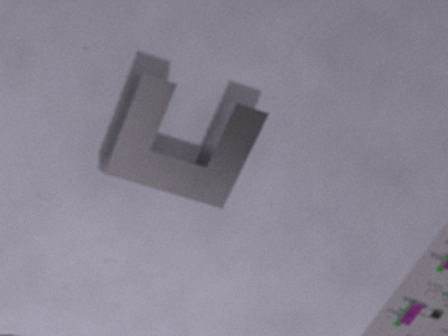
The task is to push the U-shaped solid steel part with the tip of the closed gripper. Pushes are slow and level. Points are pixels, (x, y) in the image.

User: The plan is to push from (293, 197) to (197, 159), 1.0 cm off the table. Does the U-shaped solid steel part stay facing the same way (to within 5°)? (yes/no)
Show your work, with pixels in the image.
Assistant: In the image, it goes mostly left.
The center of mass is at (176, 150).
The push's line passes through the center of mass.
Pushing left, through the center of mass, slides it with almost no turn.
Answer: yes
